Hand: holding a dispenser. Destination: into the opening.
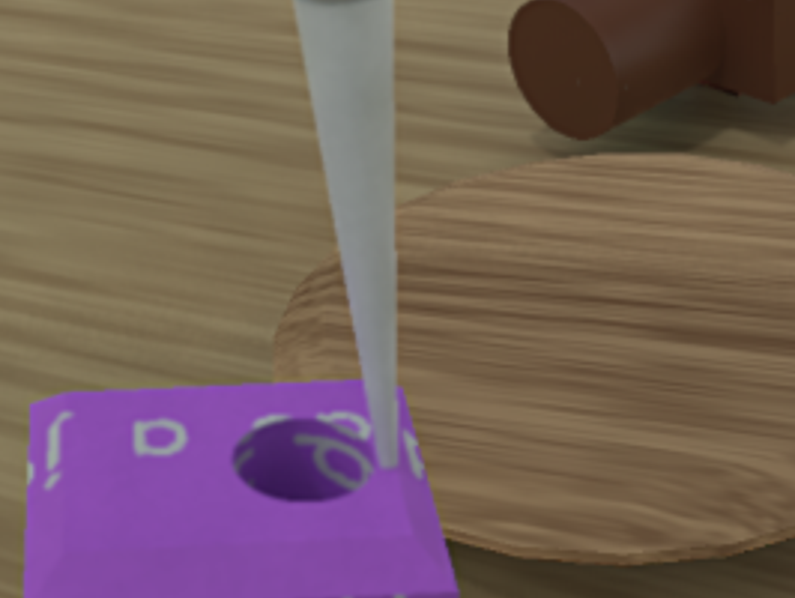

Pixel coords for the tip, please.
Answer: (388, 463)

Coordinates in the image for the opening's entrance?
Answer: (303, 458)

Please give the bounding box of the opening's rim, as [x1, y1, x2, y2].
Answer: [231, 417, 375, 502]

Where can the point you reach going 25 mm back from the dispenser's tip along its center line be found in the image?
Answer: (353, 105)

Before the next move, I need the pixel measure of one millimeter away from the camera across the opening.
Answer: 9.2

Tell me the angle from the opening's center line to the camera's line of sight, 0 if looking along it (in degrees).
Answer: 54°

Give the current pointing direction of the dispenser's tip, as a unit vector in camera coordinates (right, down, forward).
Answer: [0.11, 0.91, 0.40]

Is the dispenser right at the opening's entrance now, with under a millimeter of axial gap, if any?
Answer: Yes

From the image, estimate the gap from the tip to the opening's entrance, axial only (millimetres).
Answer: 0.2 mm

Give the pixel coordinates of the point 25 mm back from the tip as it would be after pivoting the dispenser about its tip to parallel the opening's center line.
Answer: (403, 111)

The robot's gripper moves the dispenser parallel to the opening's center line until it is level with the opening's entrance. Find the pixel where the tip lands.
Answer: (388, 465)

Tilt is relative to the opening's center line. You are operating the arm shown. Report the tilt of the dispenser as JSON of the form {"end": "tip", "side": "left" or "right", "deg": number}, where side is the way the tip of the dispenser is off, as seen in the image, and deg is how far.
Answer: {"end": "tip", "side": "right", "deg": 7}

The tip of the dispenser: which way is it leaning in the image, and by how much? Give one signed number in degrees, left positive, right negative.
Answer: -7°

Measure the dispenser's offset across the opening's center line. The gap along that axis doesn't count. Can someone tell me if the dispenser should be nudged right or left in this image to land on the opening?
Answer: It should be nudged left.

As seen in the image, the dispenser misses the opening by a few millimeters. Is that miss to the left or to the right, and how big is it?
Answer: To the right, 5.5 mm

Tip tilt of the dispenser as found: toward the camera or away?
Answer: As found, the tip is tilted 2° toward the camera.

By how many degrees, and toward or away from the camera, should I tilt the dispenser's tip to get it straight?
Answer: 2 degrees, away from the camera.
